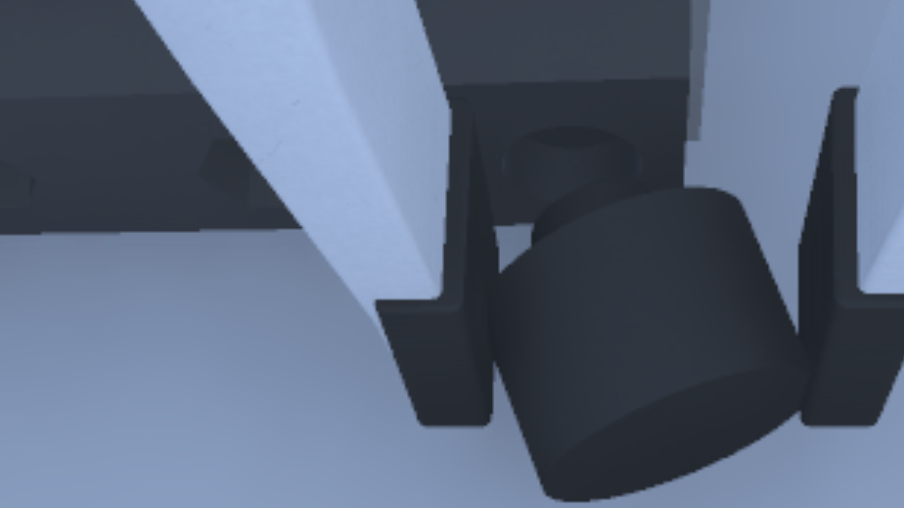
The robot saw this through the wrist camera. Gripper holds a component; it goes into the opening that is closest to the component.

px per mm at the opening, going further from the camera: 4.6
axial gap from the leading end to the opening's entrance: 5.4 mm
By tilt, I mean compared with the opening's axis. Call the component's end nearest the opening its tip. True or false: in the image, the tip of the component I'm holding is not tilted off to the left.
False
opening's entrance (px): (571, 166)
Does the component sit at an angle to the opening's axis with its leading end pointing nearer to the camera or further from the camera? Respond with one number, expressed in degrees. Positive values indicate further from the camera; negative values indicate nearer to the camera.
-2
